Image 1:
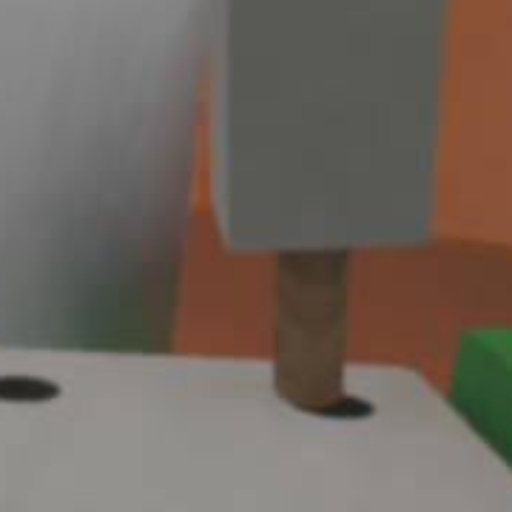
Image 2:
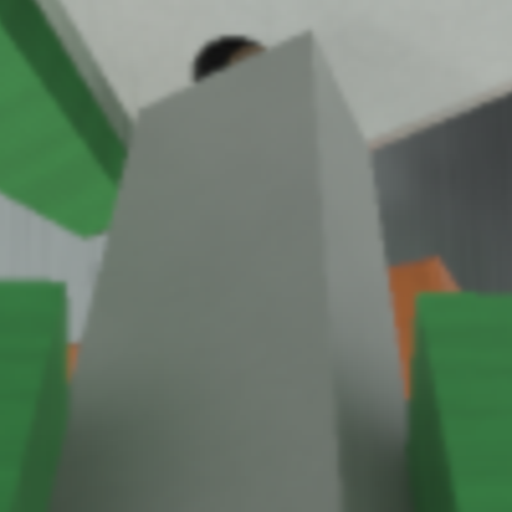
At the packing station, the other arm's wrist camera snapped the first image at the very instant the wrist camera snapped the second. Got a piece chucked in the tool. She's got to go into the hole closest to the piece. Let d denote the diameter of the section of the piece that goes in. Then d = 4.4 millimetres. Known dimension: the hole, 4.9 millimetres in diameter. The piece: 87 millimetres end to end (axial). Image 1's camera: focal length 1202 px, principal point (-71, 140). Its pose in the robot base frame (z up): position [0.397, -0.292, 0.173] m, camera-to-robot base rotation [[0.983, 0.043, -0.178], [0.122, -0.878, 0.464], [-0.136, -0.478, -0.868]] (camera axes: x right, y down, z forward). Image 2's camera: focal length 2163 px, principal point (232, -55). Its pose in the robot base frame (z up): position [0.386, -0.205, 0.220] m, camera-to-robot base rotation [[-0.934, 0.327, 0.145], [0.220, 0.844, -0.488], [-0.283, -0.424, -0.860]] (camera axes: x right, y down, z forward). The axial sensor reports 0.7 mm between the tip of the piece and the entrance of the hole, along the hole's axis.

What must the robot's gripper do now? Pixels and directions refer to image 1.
Swing the piece's rear end 16° away from the camera, pivoting on its tip. Shift the piece 1.5 mm right. Then slide it straight in.
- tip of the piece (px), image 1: (307, 389)
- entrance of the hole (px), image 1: (330, 404)
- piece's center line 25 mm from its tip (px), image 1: (319, 22)
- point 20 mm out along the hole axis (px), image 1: (350, 96)
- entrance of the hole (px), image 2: (232, 71)
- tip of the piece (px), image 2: (256, 78)
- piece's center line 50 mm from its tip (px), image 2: (243, 358)
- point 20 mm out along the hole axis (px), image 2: (237, 241)
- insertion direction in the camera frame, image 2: [-0.01, -0.44, 0.90]
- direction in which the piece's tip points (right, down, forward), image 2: [0.02, -0.18, 0.98]
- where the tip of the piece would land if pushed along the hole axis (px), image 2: (256, 73)
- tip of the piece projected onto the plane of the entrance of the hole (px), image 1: (307, 399)
